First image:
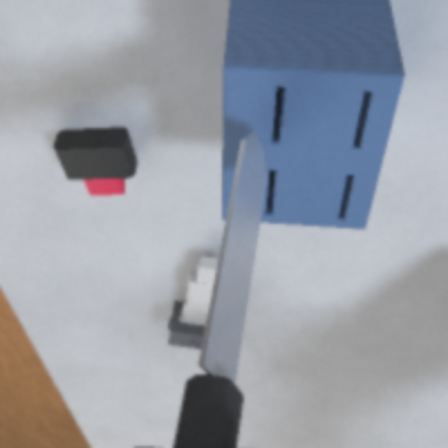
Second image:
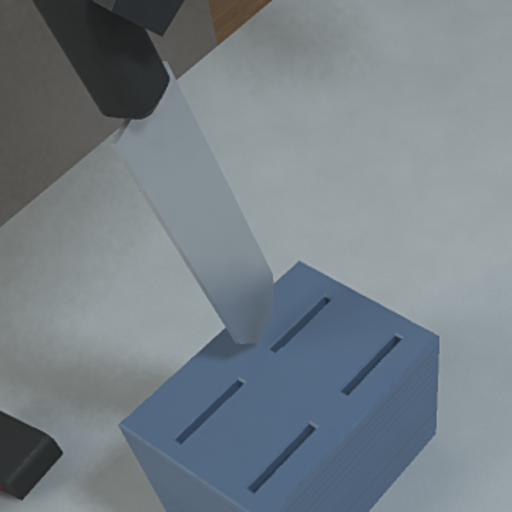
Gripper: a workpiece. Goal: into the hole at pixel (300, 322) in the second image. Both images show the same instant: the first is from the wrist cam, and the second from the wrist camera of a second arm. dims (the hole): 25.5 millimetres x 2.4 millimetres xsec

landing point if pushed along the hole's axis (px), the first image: (258, 134)

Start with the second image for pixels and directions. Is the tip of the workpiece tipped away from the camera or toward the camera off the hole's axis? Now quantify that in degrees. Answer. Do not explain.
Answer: away, 1 degree
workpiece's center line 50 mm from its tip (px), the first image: (232, 289)
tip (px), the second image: (264, 326)
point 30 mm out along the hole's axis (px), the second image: (286, 243)
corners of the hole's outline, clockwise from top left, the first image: (276, 87), (284, 88), (279, 144), (271, 143)
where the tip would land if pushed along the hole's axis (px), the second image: (266, 332)

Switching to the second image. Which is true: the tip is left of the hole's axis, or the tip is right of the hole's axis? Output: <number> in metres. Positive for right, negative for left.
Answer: -0.0105
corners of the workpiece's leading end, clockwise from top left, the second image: (271, 309), (273, 310), (258, 343), (255, 342)

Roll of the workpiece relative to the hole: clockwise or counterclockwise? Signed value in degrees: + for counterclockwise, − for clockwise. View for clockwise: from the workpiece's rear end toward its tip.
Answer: 17

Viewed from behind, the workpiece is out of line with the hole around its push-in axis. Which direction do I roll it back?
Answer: Clockwise
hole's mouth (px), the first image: (277, 117)
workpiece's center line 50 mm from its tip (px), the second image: (190, 192)
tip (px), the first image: (258, 140)

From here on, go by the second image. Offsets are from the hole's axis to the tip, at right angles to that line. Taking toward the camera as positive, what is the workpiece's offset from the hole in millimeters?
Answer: 1.3 mm

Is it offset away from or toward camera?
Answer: Toward
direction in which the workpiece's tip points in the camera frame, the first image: [0.20, -0.76, 0.61]
